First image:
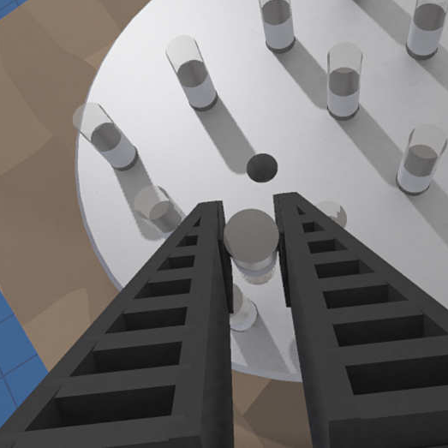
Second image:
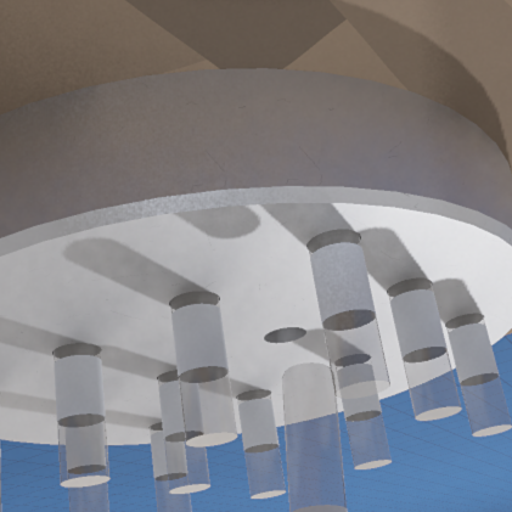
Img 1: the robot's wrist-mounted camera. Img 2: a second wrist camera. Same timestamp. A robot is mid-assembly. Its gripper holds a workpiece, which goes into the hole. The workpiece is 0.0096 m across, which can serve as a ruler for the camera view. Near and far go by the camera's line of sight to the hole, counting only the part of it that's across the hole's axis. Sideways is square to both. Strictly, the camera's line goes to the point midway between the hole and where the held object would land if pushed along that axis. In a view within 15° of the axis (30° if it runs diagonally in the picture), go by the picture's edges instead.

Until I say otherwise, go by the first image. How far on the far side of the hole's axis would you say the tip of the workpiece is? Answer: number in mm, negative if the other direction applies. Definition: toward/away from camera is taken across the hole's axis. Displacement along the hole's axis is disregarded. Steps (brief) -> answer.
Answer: The first image: tip at [257, 267], hole at [262, 168]
The second image: tip at [307, 372], hole at [285, 335]
Let g be the gap along the axis, d the offset away from the first image's camera, and s the offset to the right in the first image
s ≈ -11.8 mm
In the first image it looks -24.2 mm out along the axis: 0.39 g + 0.92 d + 0.08 s = -24.2
In the second image it looks 7.4 mm out along the axis: 0.94 g + 0.33 d + 0.08 s = 7.4
Solving: g = 20.9 mm, d = -34.1 mm
Final answer: -34.1
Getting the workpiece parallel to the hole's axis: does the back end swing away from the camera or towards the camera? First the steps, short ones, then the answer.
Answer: Tip at [257, 267]
50 mm back along its center line: [251, 236]
If it were straight, that would be at [222, 208]
The difference has a component of 35.9 px towards the camera
At about 5.37 px/mm, that's 35.9 / 5.37 = 6.7 mm
Its back end leans asin(6.7 / 50) = 8° that way, so its tip points away from the camera
Final answer: away
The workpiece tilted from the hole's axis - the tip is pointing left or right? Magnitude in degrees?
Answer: left, 3°
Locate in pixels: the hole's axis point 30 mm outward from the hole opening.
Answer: [248, 125]
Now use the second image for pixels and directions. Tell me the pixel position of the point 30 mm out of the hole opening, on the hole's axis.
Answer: [306, 462]
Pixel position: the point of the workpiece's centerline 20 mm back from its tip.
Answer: [316, 479]
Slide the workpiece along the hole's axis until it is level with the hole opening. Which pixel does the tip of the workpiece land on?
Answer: [289, 269]
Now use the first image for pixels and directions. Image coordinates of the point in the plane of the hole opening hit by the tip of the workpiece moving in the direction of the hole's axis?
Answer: [266, 281]
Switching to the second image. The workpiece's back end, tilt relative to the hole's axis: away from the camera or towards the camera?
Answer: towards
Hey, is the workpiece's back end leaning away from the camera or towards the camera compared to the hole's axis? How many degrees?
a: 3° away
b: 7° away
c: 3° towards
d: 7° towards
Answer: d
